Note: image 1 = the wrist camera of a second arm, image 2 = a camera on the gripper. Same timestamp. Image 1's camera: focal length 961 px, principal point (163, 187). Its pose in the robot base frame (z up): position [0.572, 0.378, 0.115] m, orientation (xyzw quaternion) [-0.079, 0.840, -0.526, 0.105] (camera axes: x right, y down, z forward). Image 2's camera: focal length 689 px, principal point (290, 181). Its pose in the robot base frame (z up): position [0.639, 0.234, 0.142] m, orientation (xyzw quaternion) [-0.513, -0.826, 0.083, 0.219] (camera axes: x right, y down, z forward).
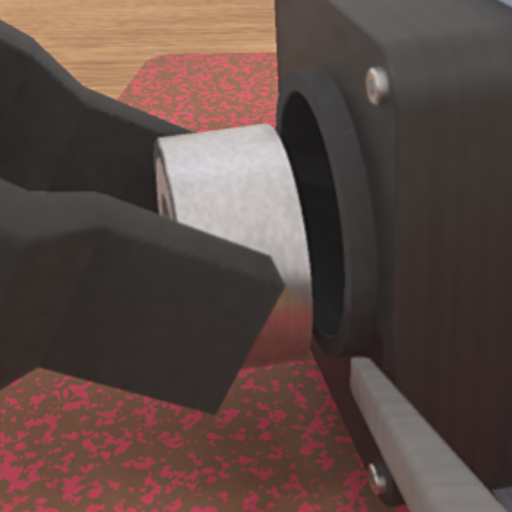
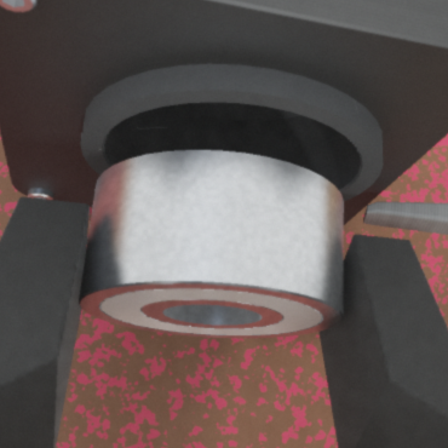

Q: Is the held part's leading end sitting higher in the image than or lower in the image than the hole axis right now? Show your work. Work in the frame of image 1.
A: Leading end at (280, 241), hole at (308, 213)
Gap along the axis ≈ 4.7 mm
Pushed straight in, it lands at (308, 237)
Its miss has a component of 23.7 px toward the bottom of the picture
Scale that way ≈ 5.95 px/mm
Offset = 23.7 / 5.95 = 4.0 mm
=> Lower
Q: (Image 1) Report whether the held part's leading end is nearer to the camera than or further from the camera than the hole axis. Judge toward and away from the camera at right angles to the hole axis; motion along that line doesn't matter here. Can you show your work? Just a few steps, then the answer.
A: Image 1: leading end at (280, 241), hole at (308, 213)
Image 2: leading end at (221, 202), hole at (233, 165)
Let g be the gap along the axis, d the offset away from image 1's camera, and s the offset downward in image 1
s ≈ 4.0 mm
In image 1 it looks 5.2 mm out along the axis: 0.98 g + 0.22 d = 5.2
In image 2 it looks -1.6 mm across the axis (right is positive): -0.95 d + 0.32 s = -1.6
Solving: g = 4.6 mm, d = 3.0 mm
=> Further
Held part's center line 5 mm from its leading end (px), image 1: (252, 245)
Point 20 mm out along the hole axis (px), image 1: (190, 230)
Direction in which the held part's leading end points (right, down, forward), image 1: [0.99, -0.14, 0.07]
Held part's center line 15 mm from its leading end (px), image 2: (214, 291)
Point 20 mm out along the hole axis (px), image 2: (225, 286)
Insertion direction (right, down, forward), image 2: [0.03, -0.92, 0.38]
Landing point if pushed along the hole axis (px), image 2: (223, 175)
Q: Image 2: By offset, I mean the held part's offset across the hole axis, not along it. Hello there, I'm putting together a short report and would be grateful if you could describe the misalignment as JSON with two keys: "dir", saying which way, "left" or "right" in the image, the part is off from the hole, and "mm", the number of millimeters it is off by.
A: {"dir": "left", "mm": 1.6}
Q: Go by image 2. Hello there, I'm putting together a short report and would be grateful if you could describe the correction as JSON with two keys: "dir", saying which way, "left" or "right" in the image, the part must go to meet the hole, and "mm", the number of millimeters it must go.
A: {"dir": "right", "mm": 1.6}
